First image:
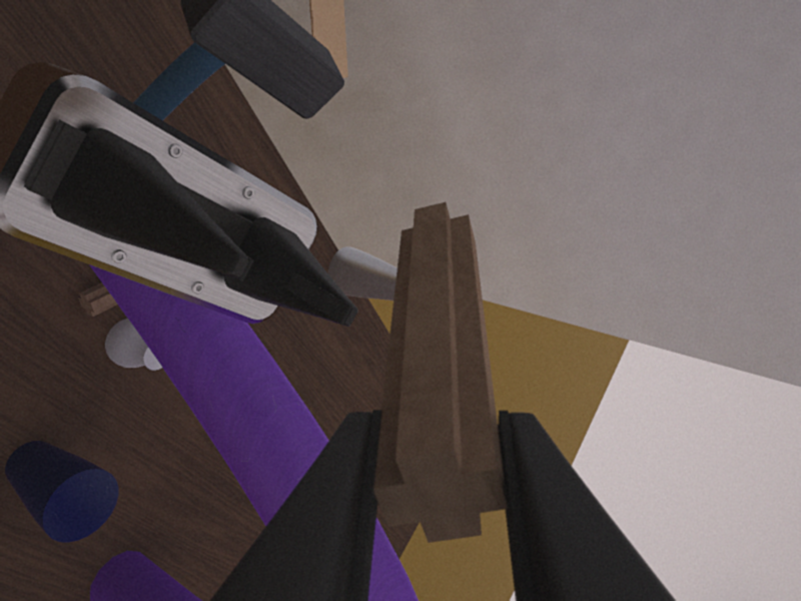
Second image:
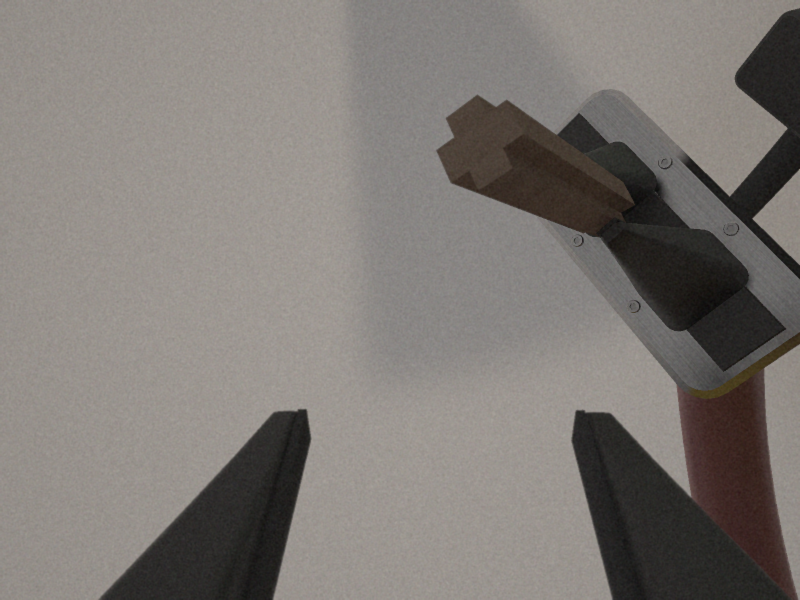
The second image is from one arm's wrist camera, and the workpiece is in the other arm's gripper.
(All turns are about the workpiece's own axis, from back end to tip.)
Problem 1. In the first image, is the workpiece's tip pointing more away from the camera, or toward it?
away
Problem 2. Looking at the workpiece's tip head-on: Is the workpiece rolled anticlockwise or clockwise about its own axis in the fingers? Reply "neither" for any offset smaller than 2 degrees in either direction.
clockwise
